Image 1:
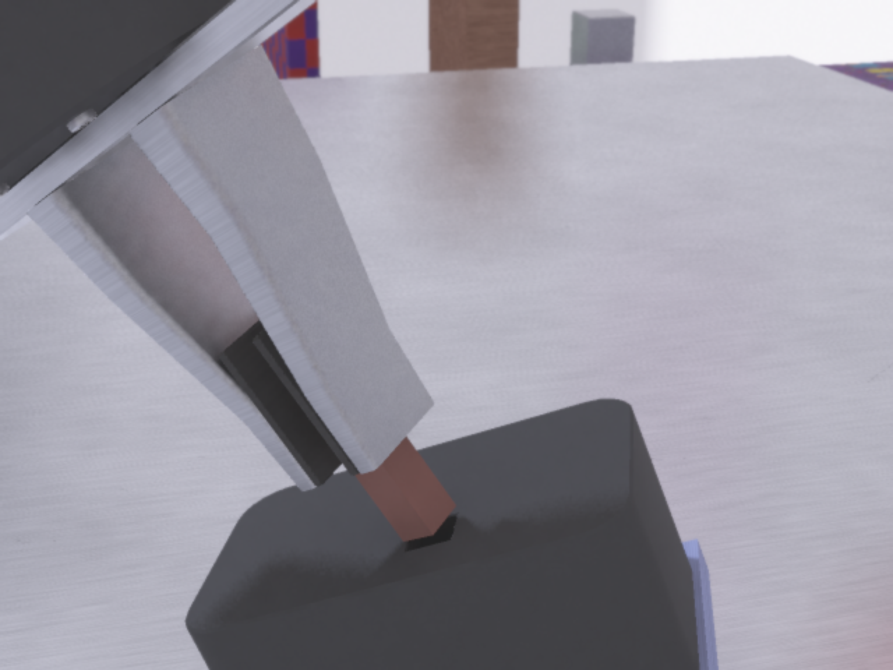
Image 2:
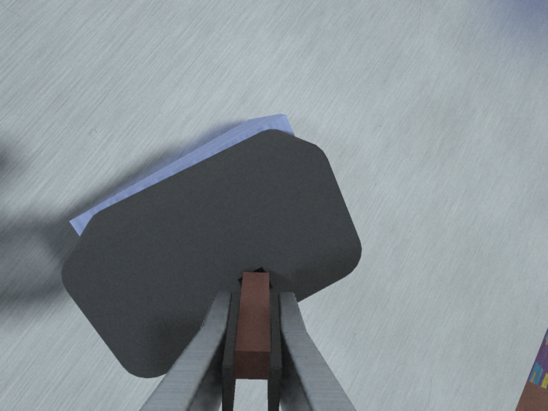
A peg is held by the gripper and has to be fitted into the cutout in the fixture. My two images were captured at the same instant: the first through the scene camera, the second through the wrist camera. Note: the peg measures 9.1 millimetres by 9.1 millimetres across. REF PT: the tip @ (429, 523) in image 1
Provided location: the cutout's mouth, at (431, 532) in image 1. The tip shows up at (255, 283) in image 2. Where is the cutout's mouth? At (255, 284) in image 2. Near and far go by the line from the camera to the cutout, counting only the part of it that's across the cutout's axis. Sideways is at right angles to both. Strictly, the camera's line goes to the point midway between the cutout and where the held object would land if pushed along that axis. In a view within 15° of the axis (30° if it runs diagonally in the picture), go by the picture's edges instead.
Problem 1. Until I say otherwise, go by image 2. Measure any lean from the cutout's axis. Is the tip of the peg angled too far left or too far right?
Too far right
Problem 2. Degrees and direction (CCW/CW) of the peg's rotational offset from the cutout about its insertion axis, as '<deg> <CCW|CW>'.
26.6 CW
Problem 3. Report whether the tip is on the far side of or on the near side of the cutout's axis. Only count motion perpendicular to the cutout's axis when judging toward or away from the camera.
near side
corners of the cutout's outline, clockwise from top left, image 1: (413, 525), (456, 513), (450, 539), (405, 551)
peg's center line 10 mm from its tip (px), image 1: (401, 484)
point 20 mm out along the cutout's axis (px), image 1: (393, 447)
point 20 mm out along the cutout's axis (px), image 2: (268, 312)
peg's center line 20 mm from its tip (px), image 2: (254, 317)
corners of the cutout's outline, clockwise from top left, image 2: (238, 279), (262, 267), (272, 288), (249, 300)
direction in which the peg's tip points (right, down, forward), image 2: [-0.02, -0.34, 0.94]
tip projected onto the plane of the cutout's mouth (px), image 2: (254, 281)
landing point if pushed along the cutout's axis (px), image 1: (432, 529)
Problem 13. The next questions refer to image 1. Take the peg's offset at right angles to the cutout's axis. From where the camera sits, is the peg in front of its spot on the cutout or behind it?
behind
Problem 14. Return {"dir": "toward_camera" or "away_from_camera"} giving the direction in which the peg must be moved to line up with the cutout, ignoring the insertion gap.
{"dir": "toward_camera"}
